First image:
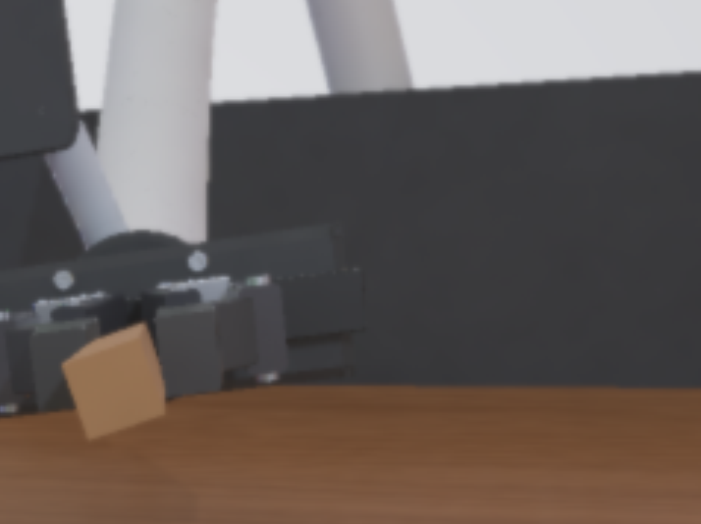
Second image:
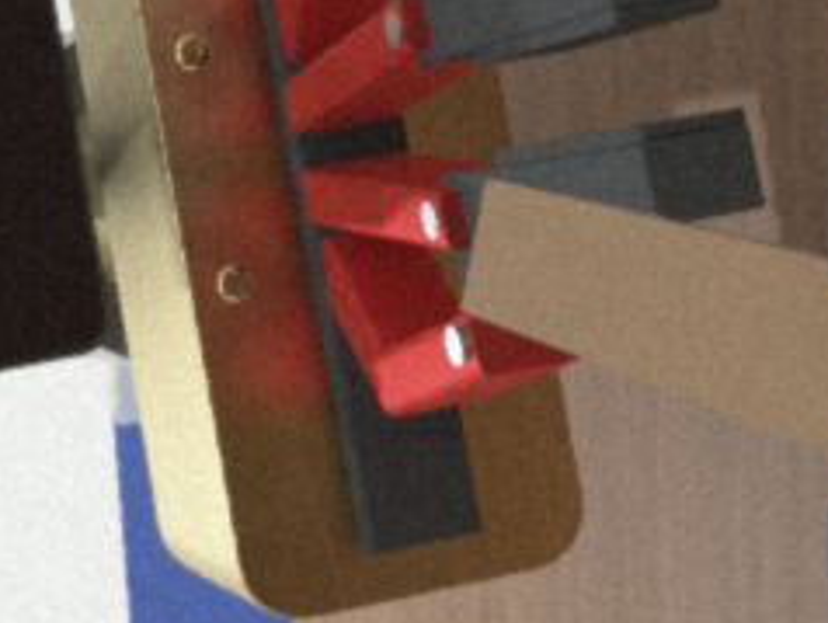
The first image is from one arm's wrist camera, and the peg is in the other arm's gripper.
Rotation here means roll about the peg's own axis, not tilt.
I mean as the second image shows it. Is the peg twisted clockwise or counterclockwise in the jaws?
clockwise
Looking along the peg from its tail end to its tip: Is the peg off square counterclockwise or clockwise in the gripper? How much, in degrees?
clockwise, 12 degrees
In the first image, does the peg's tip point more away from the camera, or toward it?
toward
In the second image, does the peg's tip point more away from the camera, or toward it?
away
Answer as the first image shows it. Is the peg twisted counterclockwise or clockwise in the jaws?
counterclockwise
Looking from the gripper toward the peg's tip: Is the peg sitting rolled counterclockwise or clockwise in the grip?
clockwise
